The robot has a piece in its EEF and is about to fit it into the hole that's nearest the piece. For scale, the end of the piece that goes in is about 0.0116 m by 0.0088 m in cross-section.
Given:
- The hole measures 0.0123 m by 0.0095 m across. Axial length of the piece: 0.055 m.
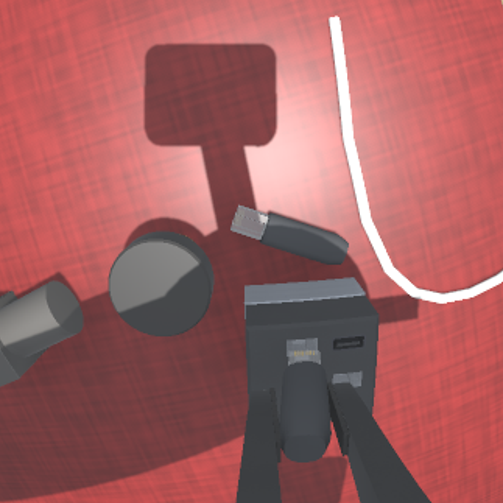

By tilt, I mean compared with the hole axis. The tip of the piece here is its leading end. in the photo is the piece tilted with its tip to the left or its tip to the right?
right

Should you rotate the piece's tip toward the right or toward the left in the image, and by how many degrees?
Toward the left, 5.9°

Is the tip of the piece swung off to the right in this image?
Yes.
